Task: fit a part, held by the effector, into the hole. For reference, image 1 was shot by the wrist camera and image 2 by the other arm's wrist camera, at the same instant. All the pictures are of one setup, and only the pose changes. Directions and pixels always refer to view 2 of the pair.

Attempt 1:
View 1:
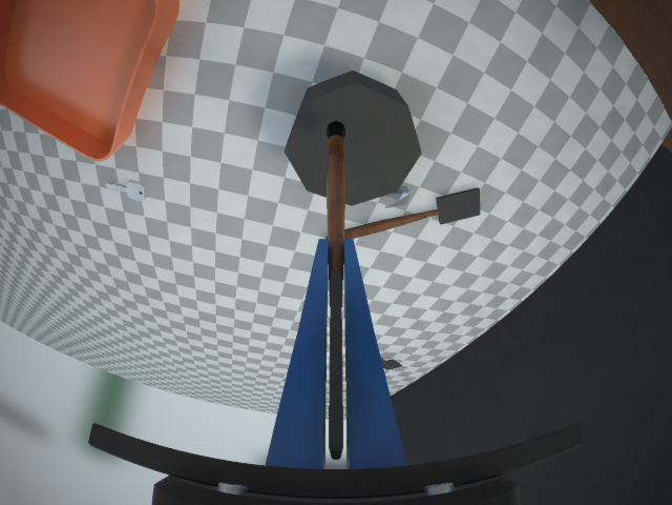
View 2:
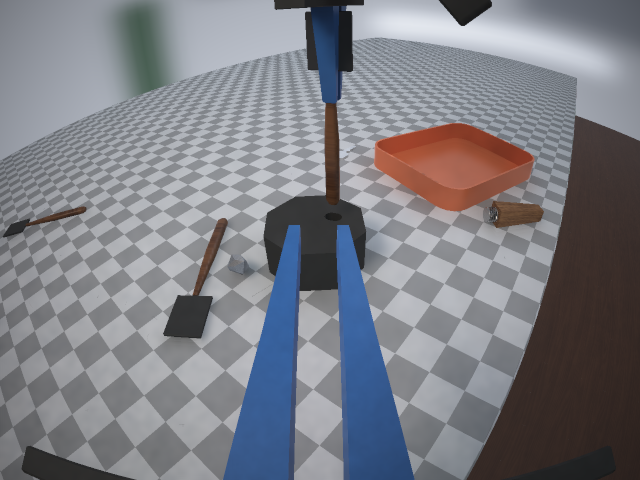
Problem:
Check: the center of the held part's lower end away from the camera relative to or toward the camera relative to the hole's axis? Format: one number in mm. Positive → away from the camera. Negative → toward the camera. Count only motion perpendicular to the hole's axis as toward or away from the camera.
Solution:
0

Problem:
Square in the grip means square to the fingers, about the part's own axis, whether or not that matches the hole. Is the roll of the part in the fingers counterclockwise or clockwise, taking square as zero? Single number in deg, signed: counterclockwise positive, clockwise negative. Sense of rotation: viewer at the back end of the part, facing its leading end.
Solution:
0

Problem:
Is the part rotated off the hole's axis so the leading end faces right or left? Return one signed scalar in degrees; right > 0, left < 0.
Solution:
0

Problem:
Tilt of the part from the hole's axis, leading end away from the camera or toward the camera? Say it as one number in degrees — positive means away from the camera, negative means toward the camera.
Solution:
0

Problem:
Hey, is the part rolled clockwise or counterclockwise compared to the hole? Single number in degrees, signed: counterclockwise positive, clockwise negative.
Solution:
0
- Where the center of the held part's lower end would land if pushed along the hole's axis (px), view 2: [333, 216]
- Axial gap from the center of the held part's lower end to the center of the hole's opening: 13 mm

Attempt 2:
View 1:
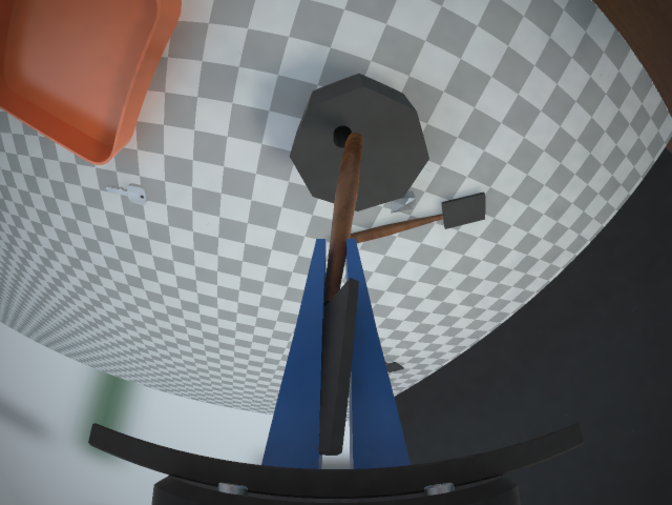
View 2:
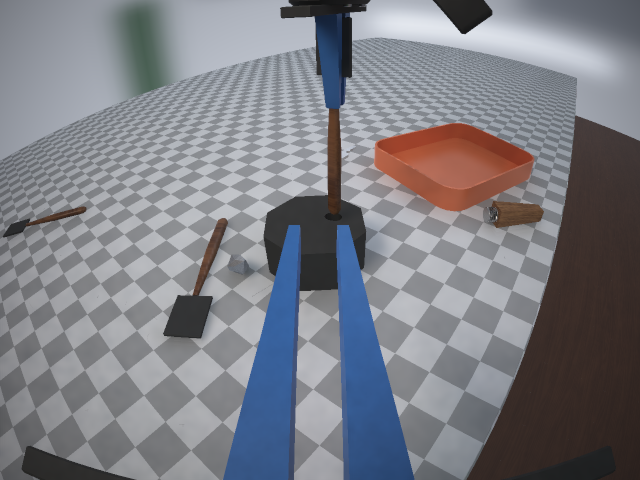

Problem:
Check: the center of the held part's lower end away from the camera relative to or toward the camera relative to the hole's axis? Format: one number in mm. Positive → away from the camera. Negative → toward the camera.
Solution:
-7

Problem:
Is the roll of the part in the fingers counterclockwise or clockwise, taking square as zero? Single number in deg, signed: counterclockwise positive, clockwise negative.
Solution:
-24

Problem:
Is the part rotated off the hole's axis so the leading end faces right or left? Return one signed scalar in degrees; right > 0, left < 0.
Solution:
-1

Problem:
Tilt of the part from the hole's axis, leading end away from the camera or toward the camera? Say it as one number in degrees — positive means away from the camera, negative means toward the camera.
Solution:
-7

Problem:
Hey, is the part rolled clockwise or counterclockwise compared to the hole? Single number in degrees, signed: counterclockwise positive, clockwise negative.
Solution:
-25
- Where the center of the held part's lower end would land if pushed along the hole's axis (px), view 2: [334, 221]
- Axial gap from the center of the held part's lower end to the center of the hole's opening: 8 mm

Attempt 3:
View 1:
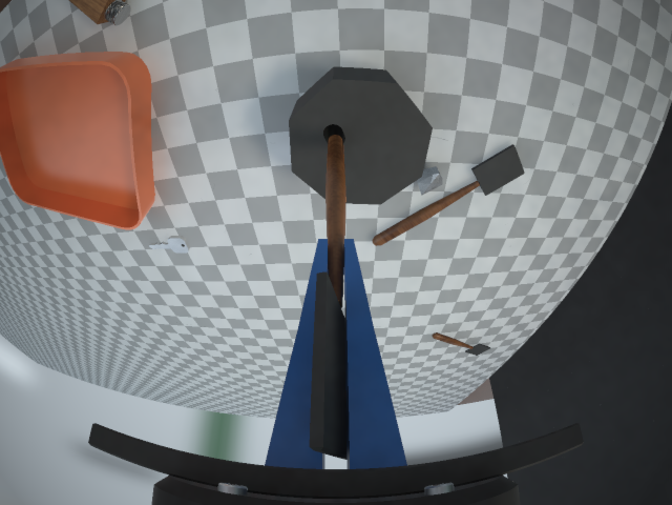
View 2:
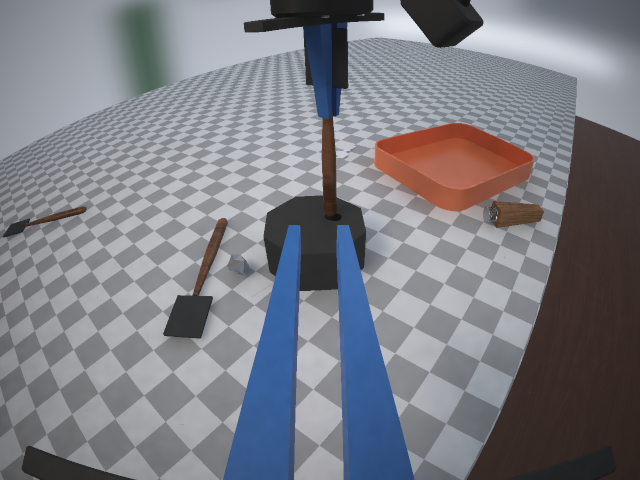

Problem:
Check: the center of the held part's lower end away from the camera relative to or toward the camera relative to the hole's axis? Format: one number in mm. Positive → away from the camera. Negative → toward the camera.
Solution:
1

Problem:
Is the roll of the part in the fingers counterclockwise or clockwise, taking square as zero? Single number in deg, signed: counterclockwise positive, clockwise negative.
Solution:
13

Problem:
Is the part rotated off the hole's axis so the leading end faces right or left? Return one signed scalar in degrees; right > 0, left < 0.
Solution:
0

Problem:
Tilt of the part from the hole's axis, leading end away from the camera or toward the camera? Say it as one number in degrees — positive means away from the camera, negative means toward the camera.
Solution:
0

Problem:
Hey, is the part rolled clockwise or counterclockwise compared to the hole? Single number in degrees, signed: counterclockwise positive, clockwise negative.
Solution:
-8
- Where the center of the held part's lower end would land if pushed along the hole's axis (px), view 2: [330, 216]
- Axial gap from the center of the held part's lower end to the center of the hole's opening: 1 mm
